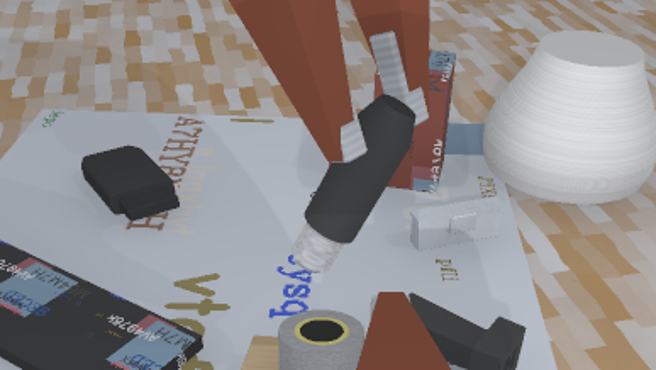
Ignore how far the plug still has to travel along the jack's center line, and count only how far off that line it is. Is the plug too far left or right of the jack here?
left
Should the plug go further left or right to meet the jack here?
right
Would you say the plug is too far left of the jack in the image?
Yes
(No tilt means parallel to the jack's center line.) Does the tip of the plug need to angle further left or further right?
Further right
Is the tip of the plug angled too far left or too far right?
Too far left
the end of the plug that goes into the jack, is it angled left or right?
left
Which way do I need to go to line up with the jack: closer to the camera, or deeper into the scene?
Closer to the camera.
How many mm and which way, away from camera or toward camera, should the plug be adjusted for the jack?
7 mm toward the camera.
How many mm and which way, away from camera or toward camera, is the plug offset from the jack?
7 mm away from the camera.
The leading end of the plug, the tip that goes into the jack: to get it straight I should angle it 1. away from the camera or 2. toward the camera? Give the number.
2
